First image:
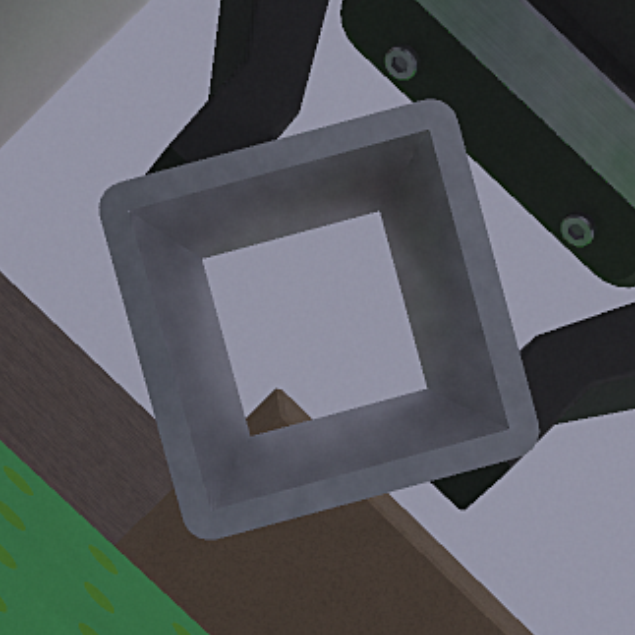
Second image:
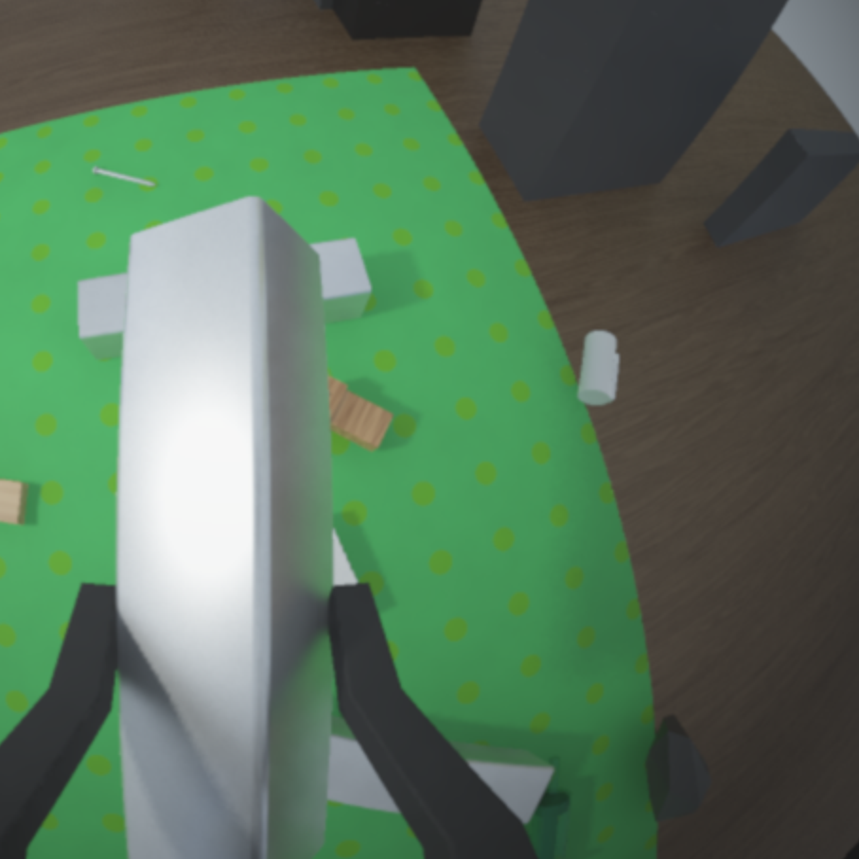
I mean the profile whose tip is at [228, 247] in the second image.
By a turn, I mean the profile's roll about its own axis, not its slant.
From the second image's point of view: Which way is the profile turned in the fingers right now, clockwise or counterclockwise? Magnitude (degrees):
32° counterclockwise
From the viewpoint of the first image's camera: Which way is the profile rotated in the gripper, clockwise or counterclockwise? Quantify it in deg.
32° clockwise
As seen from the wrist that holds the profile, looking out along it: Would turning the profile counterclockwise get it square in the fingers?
no
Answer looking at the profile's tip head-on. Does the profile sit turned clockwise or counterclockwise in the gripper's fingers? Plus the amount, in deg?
32° clockwise
